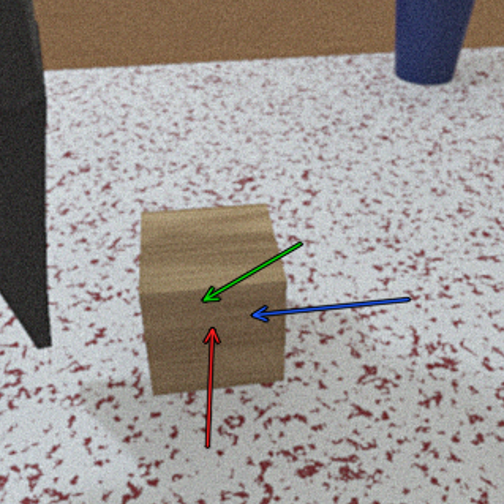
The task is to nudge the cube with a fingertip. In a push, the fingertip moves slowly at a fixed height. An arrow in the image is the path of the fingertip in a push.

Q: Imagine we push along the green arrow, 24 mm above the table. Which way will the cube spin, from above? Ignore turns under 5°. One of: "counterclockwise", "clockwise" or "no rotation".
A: counterclockwise
